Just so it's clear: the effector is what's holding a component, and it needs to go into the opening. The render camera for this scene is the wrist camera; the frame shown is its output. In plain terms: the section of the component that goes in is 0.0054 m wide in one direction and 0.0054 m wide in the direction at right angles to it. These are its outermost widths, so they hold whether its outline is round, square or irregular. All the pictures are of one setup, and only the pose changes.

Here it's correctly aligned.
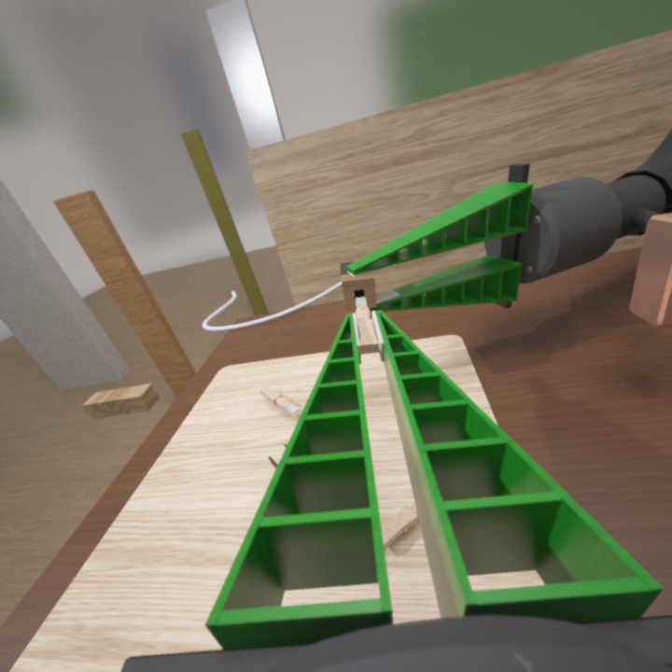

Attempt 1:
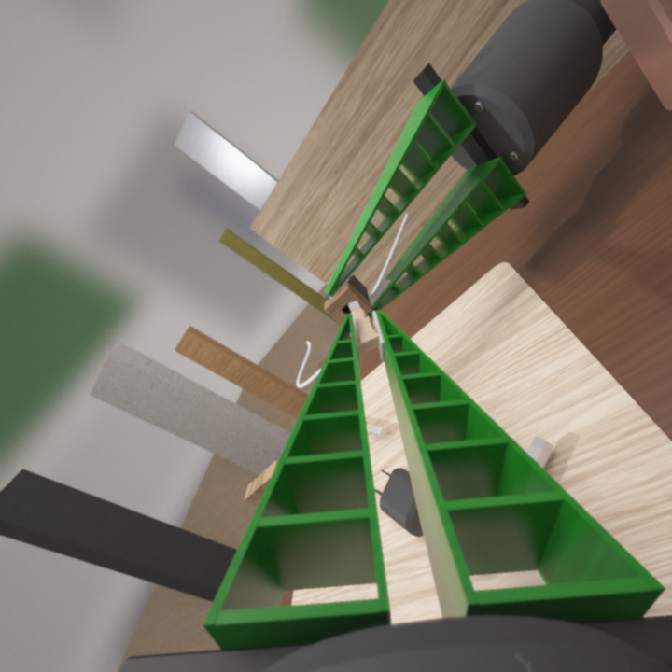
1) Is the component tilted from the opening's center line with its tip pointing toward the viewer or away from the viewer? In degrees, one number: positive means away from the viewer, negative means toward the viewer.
4
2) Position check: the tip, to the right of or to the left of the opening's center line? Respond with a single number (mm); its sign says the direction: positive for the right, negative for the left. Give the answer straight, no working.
3.8
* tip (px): [354, 306]
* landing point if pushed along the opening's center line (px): [354, 305]

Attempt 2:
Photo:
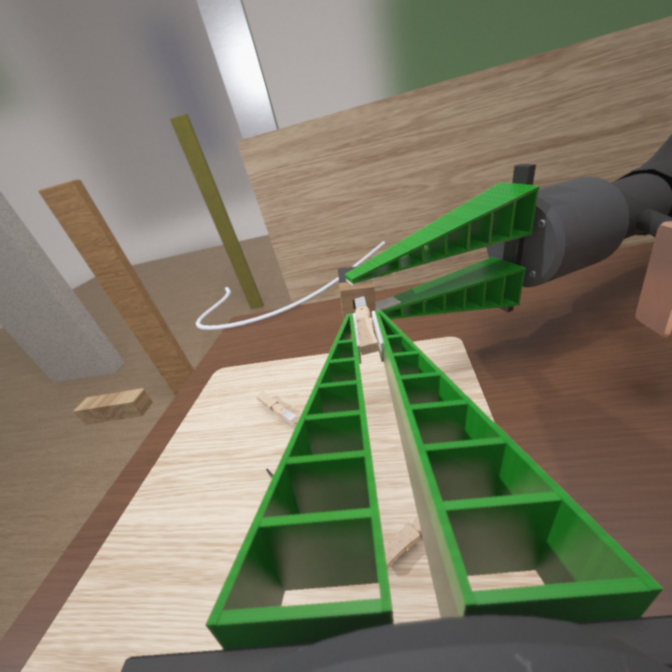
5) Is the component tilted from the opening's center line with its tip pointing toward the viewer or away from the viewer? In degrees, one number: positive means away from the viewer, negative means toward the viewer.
2
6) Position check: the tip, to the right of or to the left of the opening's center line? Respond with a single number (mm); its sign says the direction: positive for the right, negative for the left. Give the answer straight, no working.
1.5
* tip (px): [360, 301]
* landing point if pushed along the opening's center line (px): [360, 301]

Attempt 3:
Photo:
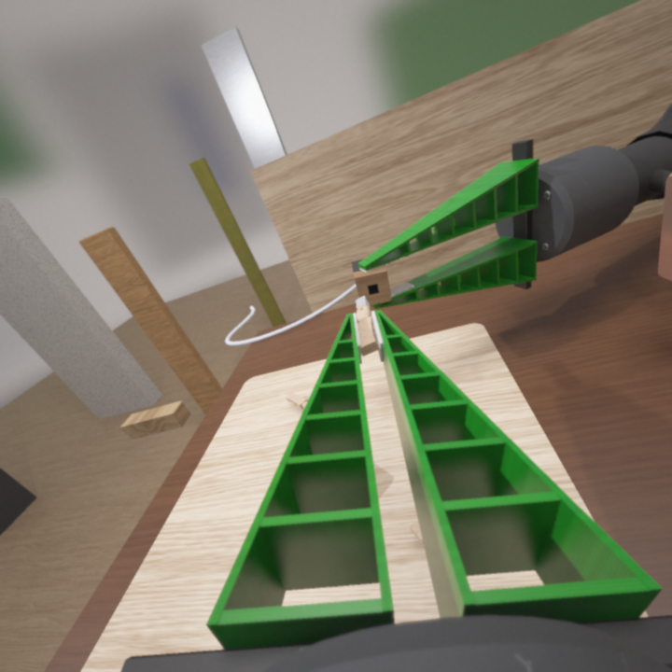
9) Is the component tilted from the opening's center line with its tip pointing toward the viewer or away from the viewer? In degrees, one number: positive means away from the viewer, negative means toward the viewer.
-1
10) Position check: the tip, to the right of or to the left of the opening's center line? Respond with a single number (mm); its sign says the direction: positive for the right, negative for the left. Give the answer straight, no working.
-7.9
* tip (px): [362, 301]
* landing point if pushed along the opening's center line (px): [360, 293]

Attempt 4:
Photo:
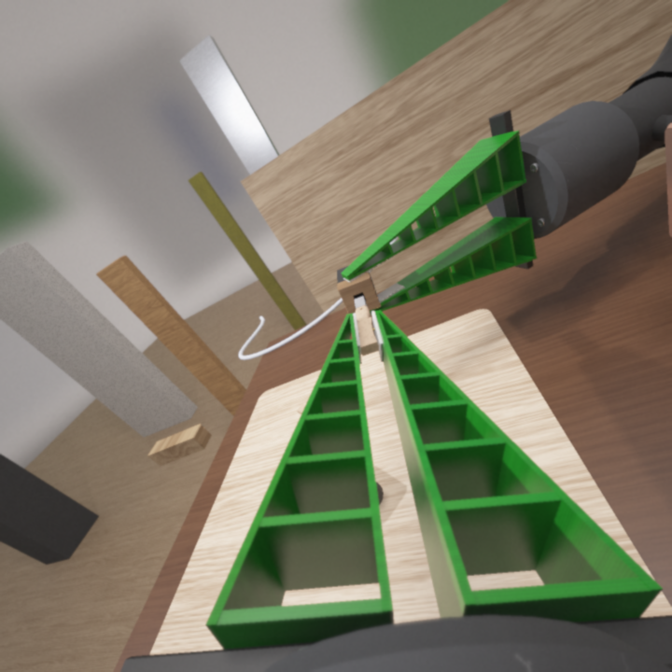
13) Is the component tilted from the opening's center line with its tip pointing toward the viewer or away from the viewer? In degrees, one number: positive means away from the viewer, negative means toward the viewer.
0
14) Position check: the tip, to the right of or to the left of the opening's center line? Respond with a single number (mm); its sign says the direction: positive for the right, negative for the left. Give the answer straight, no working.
0.1
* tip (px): [360, 301]
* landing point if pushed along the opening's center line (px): [359, 298]

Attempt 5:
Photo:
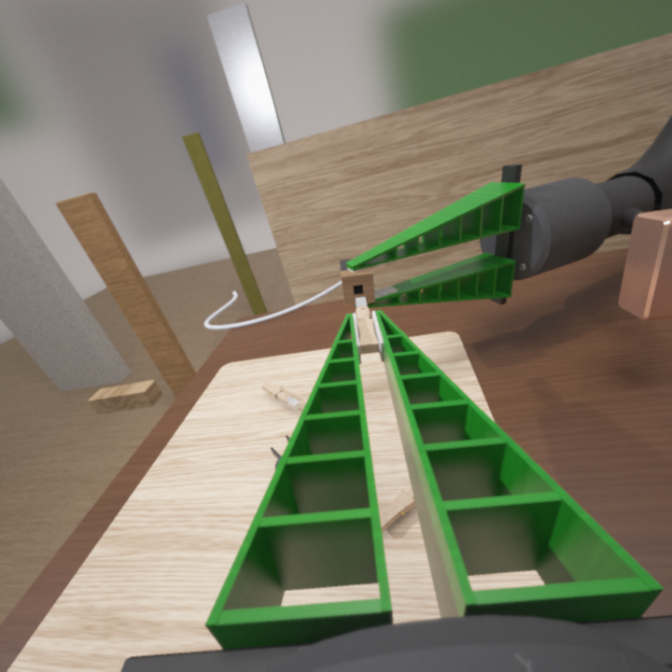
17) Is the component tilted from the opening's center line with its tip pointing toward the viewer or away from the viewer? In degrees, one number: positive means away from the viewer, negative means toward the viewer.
0
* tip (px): [360, 301]
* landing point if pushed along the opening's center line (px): [358, 289]

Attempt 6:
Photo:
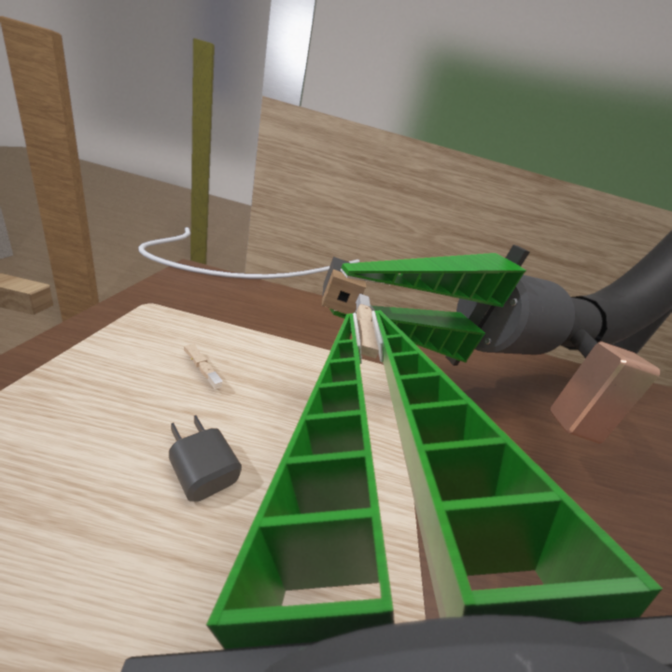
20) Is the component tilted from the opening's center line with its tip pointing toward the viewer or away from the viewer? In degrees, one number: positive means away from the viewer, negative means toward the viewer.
-2
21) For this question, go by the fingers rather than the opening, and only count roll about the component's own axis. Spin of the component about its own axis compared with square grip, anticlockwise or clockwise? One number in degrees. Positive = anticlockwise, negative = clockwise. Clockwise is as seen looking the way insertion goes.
-26
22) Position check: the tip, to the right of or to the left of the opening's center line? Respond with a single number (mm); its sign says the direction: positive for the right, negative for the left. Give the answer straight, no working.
10.3
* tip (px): [362, 299]
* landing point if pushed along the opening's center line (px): [362, 299]

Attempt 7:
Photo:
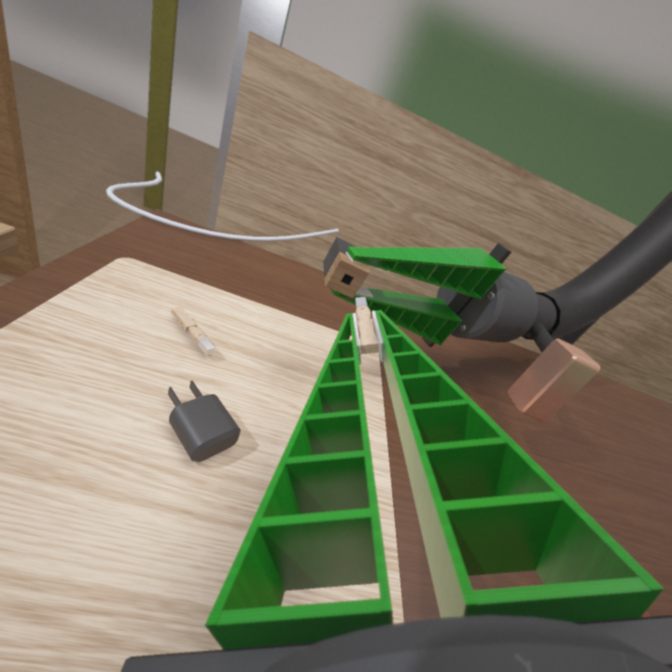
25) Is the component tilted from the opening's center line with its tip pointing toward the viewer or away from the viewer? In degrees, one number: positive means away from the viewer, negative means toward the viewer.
8
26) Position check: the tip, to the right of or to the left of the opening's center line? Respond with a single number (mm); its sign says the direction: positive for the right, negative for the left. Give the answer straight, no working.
4.8
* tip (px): [360, 301]
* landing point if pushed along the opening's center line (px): [357, 288]
